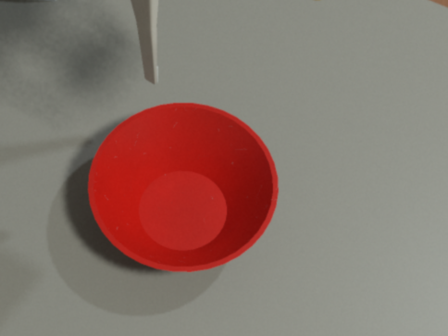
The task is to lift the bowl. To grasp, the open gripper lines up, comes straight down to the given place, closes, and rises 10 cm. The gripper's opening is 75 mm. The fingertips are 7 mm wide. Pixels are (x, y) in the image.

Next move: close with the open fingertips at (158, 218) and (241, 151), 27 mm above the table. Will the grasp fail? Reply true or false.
true
